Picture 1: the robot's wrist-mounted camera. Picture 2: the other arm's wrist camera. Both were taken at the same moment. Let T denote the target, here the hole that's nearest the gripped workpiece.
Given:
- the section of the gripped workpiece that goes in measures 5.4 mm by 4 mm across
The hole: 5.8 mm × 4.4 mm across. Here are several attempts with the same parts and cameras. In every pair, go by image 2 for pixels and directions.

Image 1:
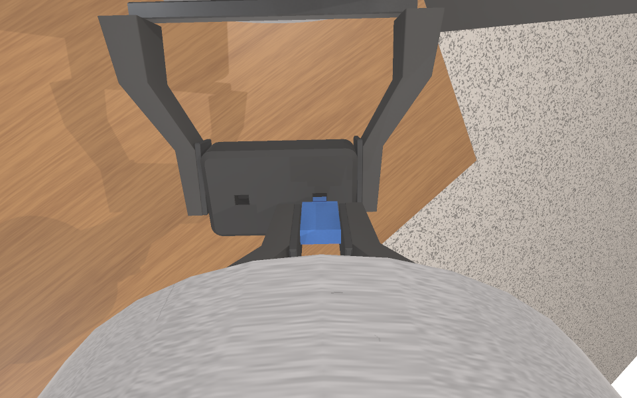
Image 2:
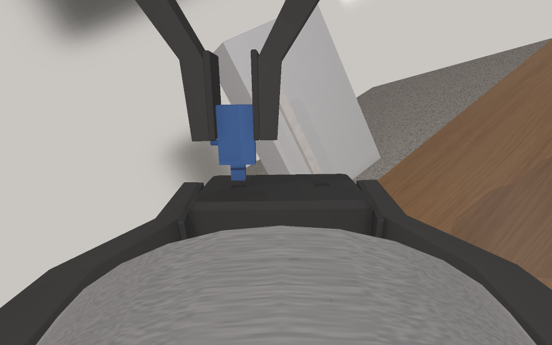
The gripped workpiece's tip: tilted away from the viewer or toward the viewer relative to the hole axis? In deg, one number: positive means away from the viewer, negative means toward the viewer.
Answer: 0
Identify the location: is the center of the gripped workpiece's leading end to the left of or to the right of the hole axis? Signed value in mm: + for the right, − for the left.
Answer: 0
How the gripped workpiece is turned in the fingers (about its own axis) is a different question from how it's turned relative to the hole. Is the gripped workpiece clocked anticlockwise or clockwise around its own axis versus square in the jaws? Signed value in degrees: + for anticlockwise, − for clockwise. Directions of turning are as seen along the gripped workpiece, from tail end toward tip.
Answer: 0
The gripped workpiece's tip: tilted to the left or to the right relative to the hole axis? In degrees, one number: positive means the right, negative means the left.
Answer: 0
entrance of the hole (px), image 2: [239, 185]
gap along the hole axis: 3 mm

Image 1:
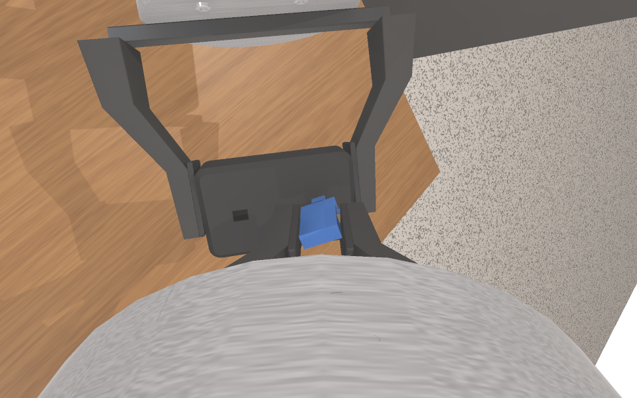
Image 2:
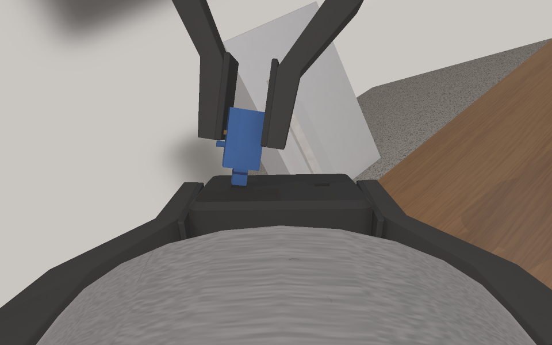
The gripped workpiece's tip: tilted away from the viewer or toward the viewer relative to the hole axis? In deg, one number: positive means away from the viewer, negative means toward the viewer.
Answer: -4
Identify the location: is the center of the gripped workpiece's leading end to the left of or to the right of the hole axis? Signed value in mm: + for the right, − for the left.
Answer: 0
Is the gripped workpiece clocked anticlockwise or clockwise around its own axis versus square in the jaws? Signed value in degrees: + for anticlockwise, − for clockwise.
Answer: 18
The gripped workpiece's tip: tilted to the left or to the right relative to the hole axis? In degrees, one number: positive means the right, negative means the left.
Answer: -10
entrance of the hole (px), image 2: [239, 185]
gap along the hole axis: 1 mm

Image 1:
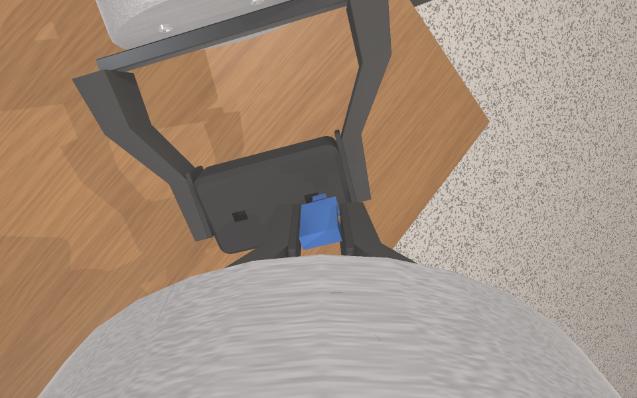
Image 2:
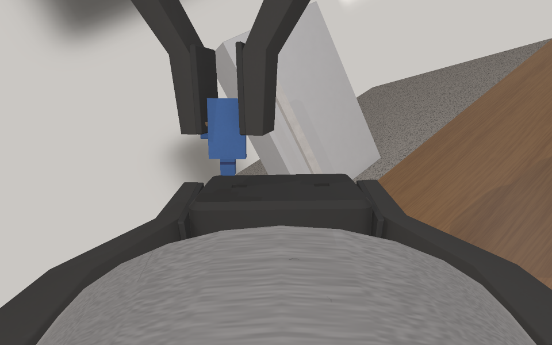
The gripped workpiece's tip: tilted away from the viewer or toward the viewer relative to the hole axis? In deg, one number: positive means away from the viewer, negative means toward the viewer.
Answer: -3
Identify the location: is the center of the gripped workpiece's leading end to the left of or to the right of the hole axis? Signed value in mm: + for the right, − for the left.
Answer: -4
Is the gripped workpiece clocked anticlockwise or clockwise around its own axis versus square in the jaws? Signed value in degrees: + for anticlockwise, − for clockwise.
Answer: 15
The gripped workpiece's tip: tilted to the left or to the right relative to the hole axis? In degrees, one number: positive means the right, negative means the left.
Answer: -2
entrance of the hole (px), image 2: [239, 185]
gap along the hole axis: 5 mm

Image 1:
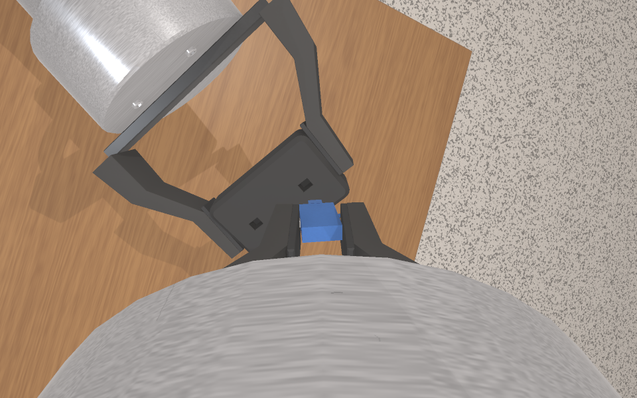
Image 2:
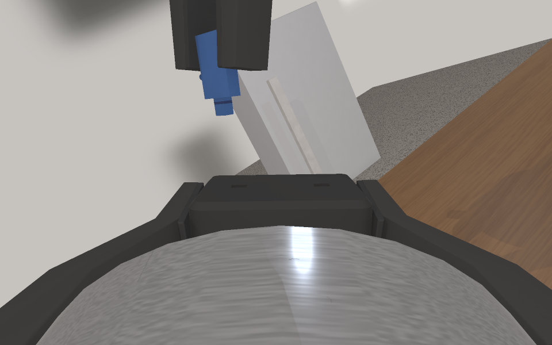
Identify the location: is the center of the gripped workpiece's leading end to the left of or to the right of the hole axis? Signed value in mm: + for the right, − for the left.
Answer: -4
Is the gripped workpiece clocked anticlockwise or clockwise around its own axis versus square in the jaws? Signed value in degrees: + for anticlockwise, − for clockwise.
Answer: 0
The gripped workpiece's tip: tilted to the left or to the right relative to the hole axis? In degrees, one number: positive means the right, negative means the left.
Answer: 5
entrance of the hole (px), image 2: [239, 185]
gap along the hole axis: 27 mm
